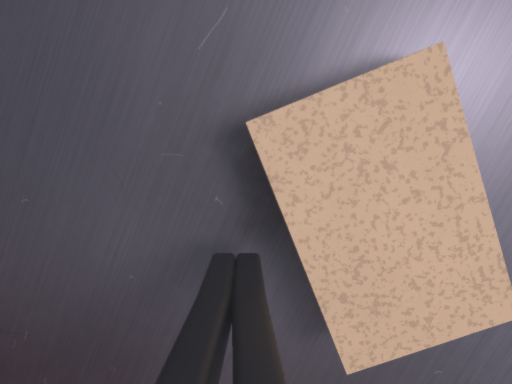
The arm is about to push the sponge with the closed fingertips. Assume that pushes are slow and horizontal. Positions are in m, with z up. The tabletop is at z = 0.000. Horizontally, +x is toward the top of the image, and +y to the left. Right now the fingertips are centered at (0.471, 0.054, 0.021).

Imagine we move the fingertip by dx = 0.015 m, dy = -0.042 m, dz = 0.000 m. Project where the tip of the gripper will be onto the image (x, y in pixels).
(351, 230)

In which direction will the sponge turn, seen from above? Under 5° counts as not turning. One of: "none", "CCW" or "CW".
none

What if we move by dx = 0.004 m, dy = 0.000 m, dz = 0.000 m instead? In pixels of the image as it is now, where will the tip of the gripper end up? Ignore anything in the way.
(236, 258)

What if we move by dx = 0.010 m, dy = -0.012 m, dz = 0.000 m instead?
(269, 244)
